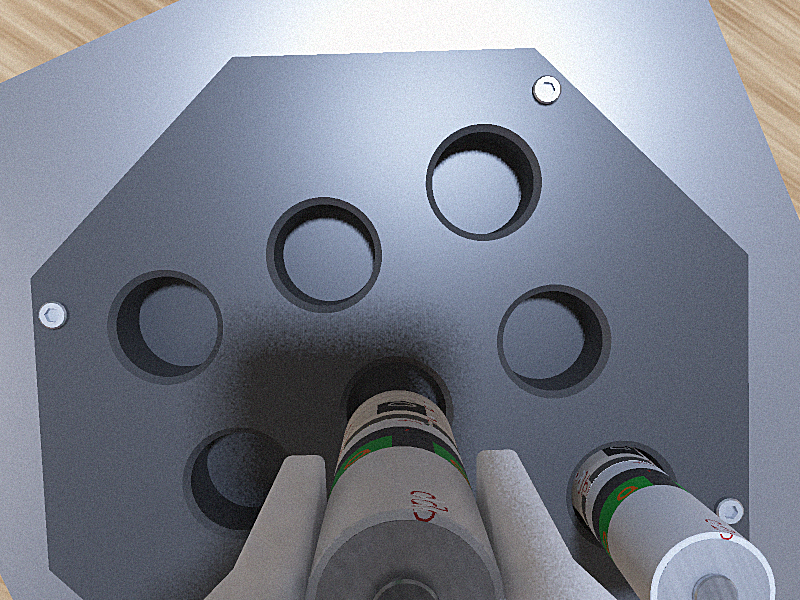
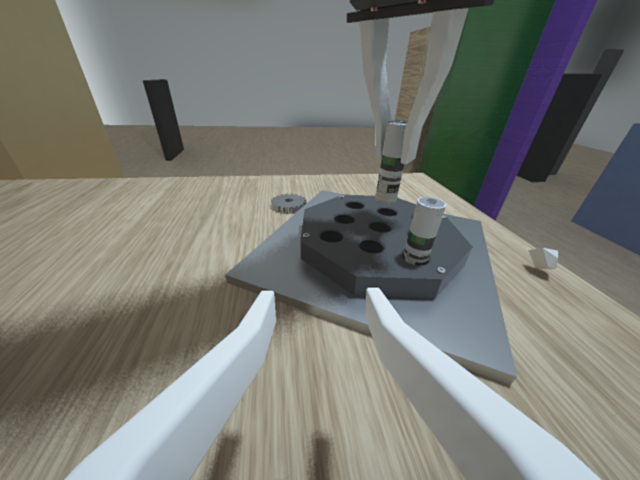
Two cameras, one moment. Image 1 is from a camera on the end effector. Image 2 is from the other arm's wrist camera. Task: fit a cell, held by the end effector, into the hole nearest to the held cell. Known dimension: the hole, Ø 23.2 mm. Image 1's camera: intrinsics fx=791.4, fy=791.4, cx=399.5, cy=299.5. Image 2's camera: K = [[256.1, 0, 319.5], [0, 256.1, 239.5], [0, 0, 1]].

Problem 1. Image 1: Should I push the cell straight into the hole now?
Yes. It's lined up and straight, so slide it straight in.

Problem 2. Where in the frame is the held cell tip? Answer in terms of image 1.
(398, 444)

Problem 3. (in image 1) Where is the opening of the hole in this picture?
(396, 412)

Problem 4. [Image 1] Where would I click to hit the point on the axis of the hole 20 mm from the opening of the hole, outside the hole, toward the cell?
(397, 433)

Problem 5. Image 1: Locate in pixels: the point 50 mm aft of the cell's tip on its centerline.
(402, 539)

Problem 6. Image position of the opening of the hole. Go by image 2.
(380, 226)

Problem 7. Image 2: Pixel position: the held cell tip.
(385, 199)

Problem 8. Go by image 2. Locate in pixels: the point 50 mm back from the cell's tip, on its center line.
(395, 147)

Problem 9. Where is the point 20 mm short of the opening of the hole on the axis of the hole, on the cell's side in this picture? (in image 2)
(383, 208)

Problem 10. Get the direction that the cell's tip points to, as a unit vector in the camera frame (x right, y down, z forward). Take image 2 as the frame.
[-0.04, 0.84, 0.54]

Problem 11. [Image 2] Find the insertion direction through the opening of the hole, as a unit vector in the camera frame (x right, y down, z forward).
[-0.04, 0.84, 0.54]

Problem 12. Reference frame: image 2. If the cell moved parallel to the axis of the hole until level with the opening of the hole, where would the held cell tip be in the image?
(380, 226)

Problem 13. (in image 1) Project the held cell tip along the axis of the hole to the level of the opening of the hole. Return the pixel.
(397, 411)

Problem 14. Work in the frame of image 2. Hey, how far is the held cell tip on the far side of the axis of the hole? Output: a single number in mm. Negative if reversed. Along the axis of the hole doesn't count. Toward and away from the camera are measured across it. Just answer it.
0.2
